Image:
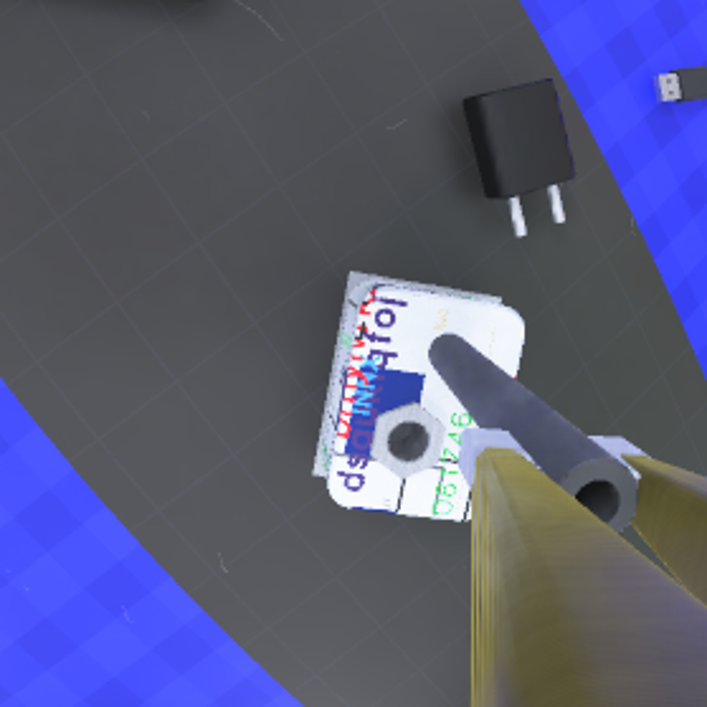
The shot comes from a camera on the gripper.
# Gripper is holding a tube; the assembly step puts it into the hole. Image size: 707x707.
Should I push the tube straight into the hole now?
Not yet. Swing the tube's tail end 5° to the right, pivoting on its tip. Shift the tube 0.011 m to the left and 0.030 m toward the bottom of the picture. Then slide it straight in.
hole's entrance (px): (408, 441)
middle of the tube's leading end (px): (448, 353)
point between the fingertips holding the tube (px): (543, 453)
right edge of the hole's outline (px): (429, 440)
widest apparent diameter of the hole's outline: 41 px
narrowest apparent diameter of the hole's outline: 38 px
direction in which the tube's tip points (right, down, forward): [-0.01, -0.03, 1.00]
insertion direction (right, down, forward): [-0.10, -0.03, 0.99]
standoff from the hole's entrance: 0.006 m
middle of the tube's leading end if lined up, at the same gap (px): (412, 446)
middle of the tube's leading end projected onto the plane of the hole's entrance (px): (444, 350)
